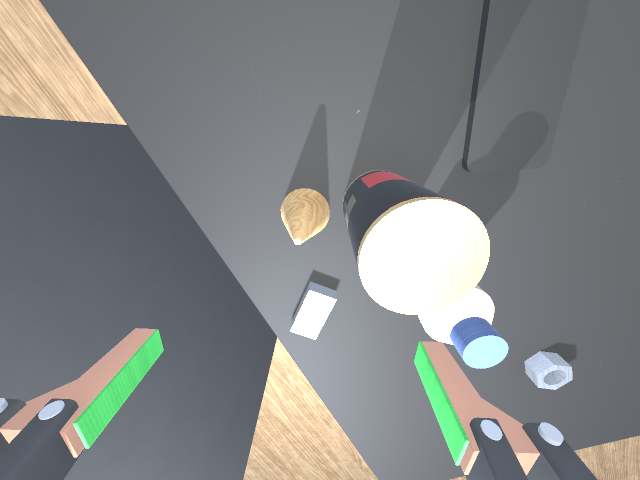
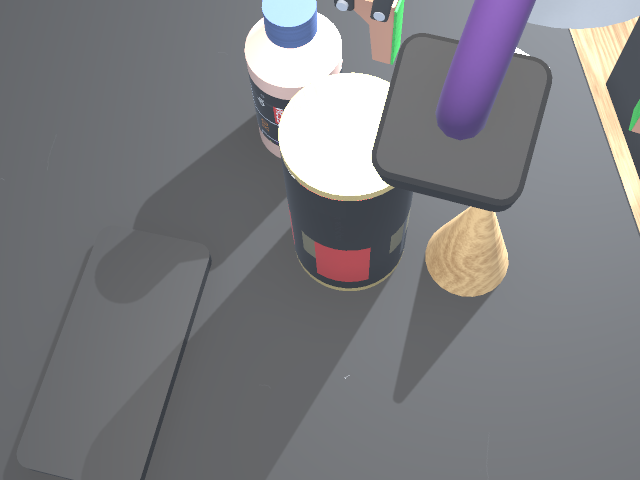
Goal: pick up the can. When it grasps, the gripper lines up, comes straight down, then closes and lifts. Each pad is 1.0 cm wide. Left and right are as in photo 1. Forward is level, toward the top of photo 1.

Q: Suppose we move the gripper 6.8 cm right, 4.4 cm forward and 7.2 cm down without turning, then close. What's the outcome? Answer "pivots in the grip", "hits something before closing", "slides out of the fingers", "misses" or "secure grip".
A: slides out of the fingers

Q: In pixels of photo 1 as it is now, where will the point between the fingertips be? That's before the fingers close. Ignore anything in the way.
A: (417, 194)

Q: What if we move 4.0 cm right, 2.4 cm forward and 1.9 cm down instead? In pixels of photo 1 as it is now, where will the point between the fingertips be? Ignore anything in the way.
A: (389, 267)

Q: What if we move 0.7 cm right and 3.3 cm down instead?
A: (311, 295)

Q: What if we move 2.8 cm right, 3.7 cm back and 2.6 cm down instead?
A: (350, 362)

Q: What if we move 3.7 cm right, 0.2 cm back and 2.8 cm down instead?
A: (372, 304)

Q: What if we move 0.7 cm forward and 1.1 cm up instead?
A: (283, 354)

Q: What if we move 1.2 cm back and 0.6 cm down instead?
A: (292, 356)
